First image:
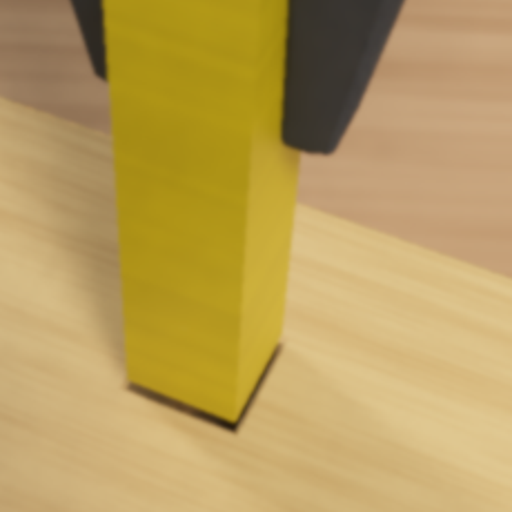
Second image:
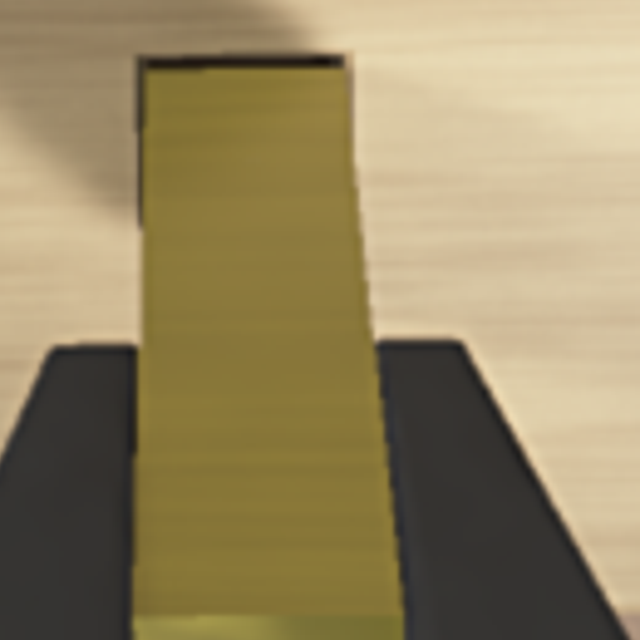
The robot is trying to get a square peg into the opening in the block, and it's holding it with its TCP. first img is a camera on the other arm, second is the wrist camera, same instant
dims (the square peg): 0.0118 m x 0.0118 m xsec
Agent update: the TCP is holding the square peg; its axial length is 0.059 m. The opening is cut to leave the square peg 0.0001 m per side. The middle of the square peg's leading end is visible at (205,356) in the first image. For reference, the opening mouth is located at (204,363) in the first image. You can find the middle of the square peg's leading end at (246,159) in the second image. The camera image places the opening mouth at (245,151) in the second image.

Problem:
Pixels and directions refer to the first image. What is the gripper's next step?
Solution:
It's lined up and straight, so slide it straight in.
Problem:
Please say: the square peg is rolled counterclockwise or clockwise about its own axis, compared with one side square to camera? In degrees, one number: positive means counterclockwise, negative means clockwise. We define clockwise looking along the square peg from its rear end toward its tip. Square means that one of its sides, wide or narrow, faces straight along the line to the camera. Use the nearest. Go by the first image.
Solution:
-24
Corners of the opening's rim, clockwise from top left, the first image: (176,300), (282,340), (234,430), (125,386)
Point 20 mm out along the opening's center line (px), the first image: (208,235)
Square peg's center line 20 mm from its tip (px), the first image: (208,225)
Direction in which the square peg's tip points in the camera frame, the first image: [0.00, 0.52, 0.85]
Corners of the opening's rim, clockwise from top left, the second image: (143,61), (346,58), (345,239), (147,242)
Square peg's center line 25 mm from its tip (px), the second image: (254,361)
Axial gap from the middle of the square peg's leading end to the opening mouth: 1.2 mm
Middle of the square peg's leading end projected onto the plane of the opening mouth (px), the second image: (245,151)
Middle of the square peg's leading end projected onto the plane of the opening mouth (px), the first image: (205,363)
